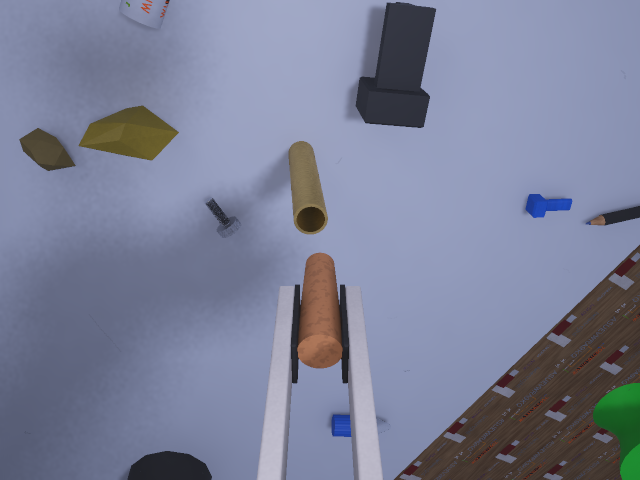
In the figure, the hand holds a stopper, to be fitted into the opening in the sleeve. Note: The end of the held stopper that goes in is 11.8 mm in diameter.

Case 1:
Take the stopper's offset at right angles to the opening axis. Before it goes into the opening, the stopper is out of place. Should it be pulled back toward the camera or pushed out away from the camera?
Pushed out

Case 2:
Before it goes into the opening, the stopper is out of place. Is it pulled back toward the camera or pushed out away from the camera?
Pulled back

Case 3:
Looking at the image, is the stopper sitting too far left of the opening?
No

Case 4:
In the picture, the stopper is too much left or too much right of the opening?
Too much right

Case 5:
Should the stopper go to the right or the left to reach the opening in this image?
The left

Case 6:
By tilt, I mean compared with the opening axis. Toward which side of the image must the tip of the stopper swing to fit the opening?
Left

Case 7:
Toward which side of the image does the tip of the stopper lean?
Right
